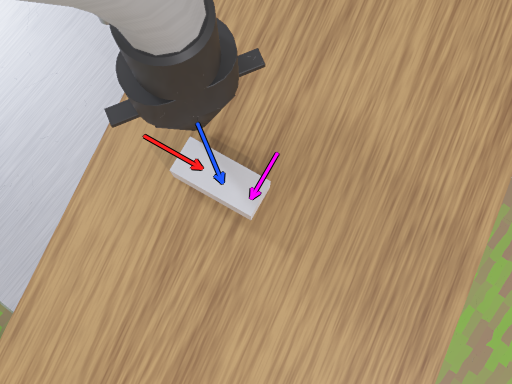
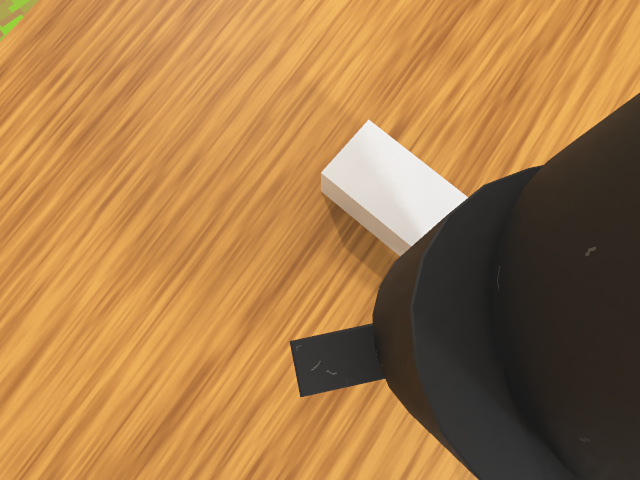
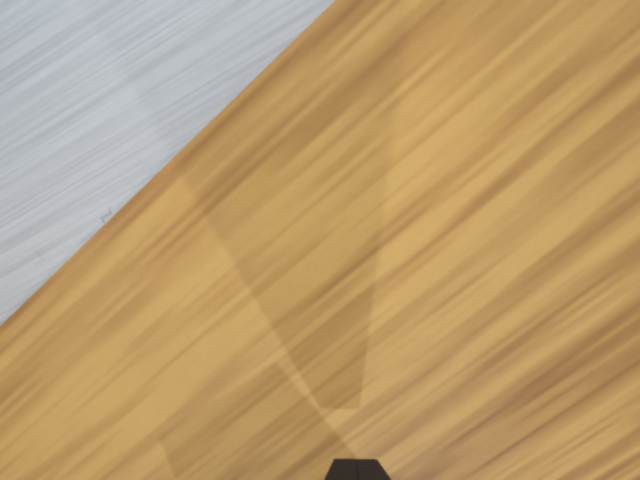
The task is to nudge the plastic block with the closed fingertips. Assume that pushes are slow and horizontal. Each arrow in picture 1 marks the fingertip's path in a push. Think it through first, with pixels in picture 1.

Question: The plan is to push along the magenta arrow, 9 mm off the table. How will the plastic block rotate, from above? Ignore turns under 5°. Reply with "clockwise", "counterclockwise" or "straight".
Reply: Center of mass: [221, 179]
Path: [277, 153] to [251, 197]
Looking along the push, its line passes 27 mm left of the center of mass.
Pushing on the left turns it clockwise.
Answer: clockwise
